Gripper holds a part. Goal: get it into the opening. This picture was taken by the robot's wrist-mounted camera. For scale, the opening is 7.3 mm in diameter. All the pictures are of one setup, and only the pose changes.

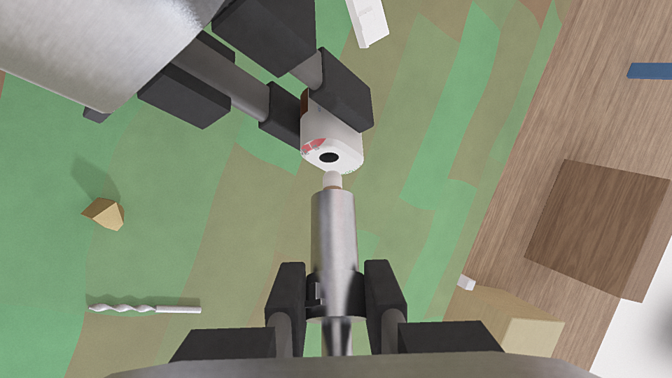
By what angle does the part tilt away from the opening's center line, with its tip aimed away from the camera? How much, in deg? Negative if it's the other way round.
-0.6
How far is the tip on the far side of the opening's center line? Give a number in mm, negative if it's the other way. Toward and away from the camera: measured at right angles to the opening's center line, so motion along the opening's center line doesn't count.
-5.5
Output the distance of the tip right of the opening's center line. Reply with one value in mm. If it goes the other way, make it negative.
0.9
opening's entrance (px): [329, 157]
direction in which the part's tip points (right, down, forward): [-0.03, -0.90, 0.44]

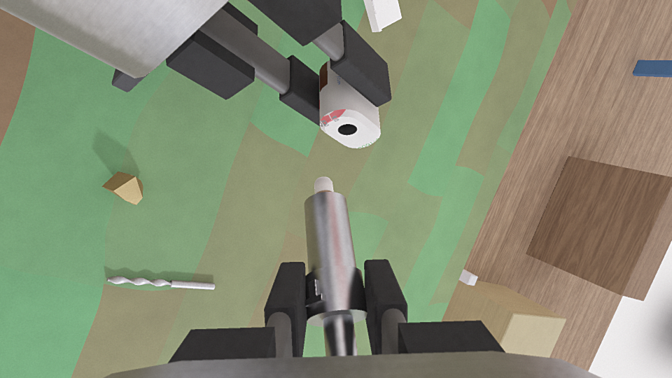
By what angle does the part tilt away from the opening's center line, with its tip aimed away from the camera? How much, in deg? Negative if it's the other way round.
6.6
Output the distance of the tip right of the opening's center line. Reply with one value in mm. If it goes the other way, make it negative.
-9.5
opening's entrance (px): [347, 129]
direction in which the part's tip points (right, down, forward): [-0.11, -0.83, 0.54]

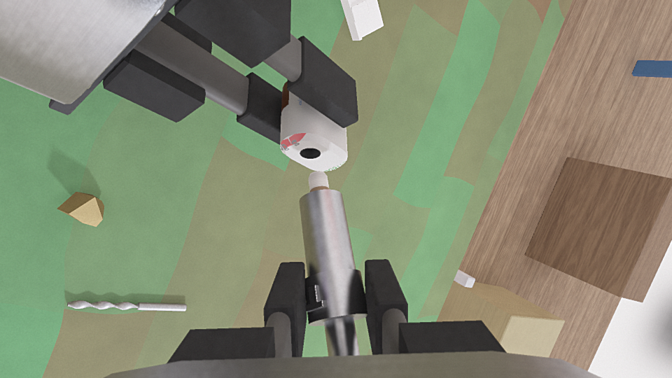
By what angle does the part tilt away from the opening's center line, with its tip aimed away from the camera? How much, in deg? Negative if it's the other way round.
-0.2
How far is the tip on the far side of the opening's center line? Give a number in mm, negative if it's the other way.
0.2
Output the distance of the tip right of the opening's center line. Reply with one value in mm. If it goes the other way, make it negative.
2.4
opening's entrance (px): [310, 153]
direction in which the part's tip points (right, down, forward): [-0.15, -0.89, 0.43]

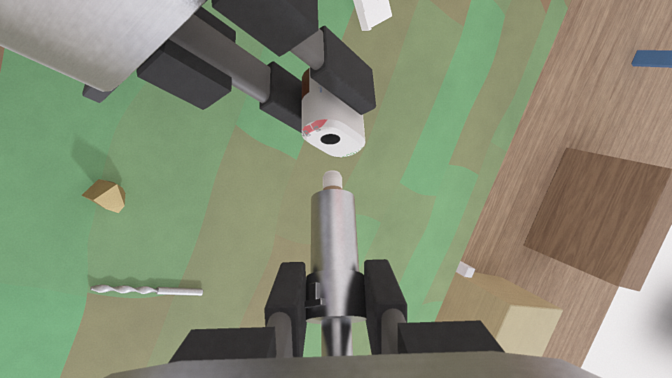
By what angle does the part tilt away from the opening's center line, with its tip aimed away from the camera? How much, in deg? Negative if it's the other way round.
1.3
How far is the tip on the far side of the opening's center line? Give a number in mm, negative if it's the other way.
-2.3
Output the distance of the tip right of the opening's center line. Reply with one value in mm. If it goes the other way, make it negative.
0.2
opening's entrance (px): [330, 139]
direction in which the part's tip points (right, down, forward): [-0.03, -0.90, 0.44]

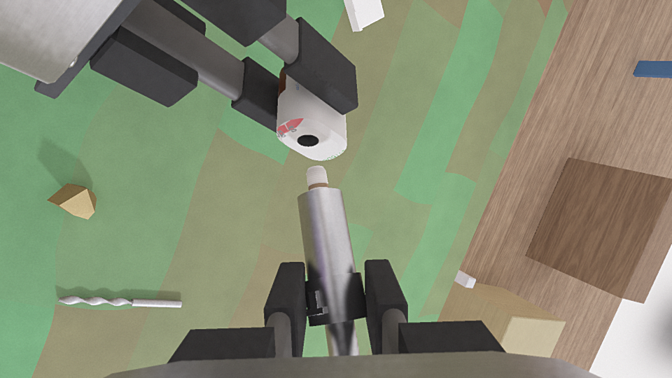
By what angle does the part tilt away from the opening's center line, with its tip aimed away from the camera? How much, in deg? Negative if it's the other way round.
-8.6
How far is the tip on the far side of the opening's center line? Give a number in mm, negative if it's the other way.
1.1
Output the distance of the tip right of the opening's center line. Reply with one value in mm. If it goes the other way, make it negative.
2.5
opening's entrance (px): [308, 140]
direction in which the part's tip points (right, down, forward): [-0.16, -0.94, 0.29]

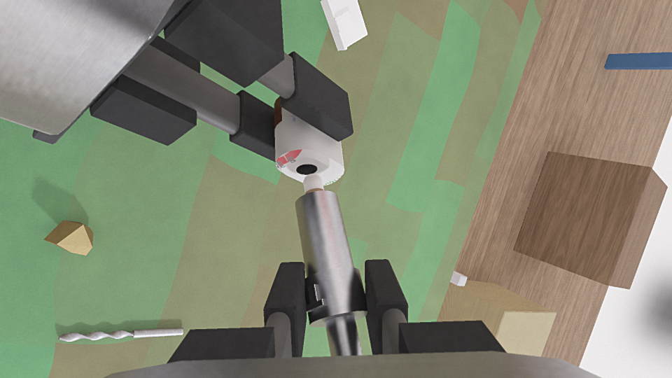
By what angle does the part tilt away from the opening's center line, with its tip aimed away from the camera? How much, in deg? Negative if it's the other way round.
1.3
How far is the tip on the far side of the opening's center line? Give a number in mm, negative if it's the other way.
1.7
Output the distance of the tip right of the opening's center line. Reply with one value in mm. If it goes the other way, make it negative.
1.5
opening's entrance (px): [306, 169]
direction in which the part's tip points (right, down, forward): [-0.20, -0.86, 0.46]

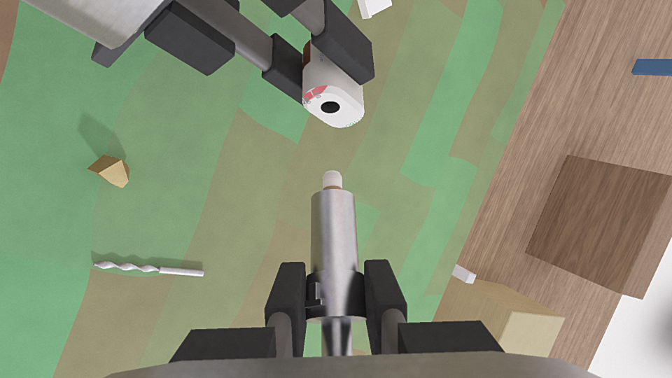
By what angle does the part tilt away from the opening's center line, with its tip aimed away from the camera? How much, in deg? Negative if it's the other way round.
0.0
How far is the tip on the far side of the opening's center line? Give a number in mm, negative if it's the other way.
0.0
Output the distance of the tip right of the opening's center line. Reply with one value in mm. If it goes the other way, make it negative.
0.0
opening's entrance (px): [330, 107]
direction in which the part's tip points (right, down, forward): [-0.03, -0.90, 0.44]

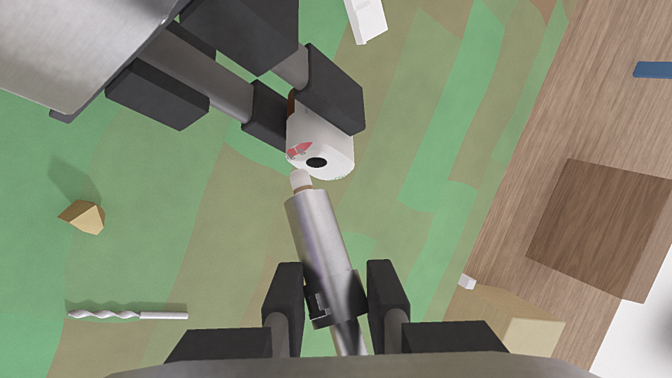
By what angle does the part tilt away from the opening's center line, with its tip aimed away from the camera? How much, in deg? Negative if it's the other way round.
-8.6
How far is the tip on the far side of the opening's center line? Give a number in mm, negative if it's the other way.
-3.7
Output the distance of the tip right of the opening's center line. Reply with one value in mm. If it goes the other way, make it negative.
-6.1
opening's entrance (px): [316, 162]
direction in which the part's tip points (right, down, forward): [-0.30, -0.92, 0.27]
